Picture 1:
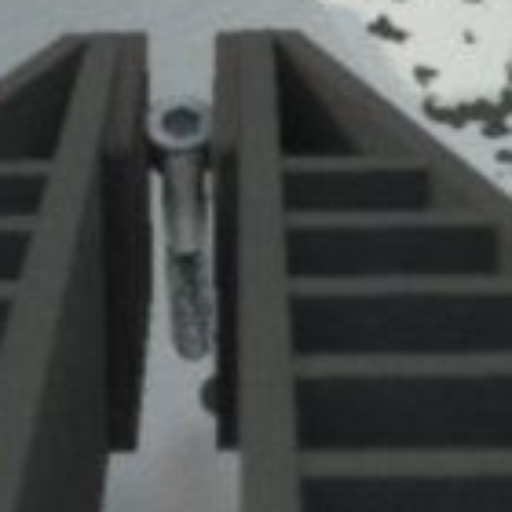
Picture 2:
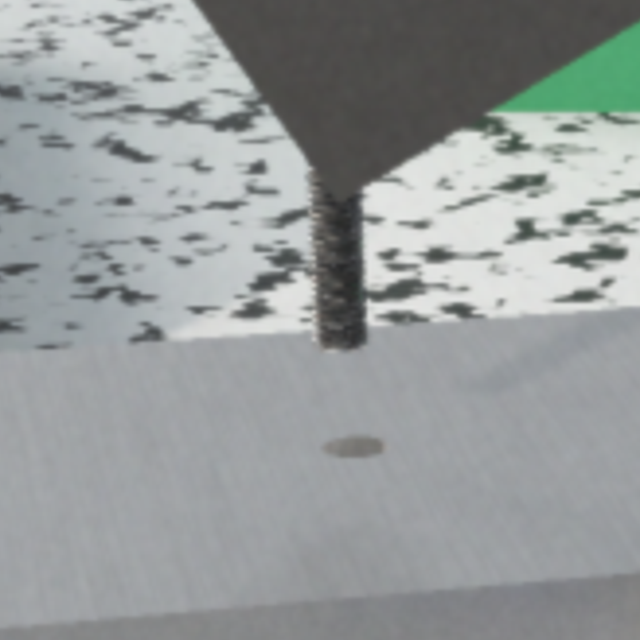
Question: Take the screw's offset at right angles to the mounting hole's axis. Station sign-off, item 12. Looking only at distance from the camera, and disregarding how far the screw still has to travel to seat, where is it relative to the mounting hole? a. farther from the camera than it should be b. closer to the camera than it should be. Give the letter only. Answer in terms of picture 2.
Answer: b

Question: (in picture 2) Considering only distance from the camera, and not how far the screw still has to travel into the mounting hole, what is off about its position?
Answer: It is too close to the camera

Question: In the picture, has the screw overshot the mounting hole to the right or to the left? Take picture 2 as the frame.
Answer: It has overshot to the left.

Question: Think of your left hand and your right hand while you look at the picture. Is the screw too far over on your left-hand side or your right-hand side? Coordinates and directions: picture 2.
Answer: It's too far over on the left-hand side.
